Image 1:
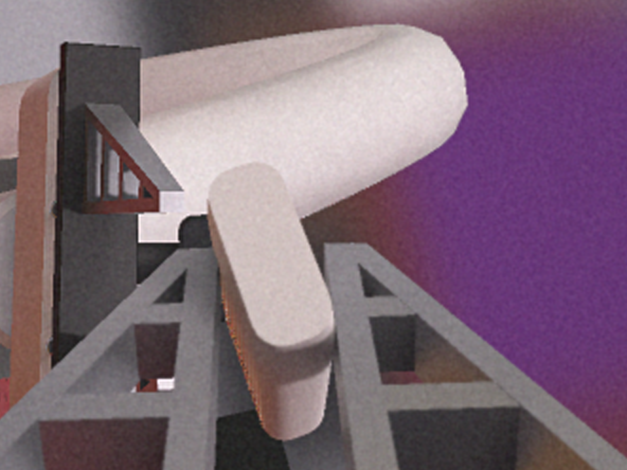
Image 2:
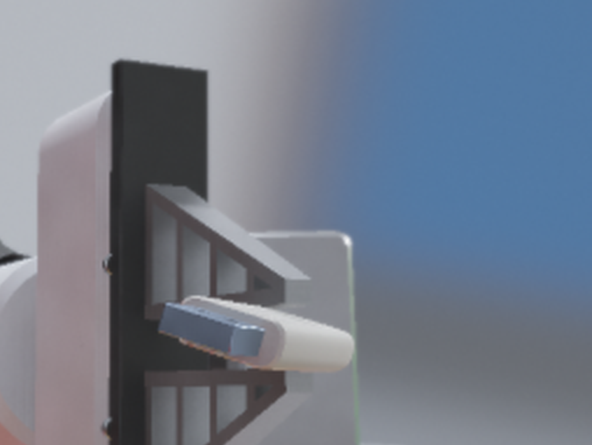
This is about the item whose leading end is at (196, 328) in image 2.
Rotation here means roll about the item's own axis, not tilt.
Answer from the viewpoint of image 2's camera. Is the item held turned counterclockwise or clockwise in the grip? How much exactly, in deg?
18° clockwise
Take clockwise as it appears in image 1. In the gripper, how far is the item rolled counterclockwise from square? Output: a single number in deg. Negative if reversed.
18
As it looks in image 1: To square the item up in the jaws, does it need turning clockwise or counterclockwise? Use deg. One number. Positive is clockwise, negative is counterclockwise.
18
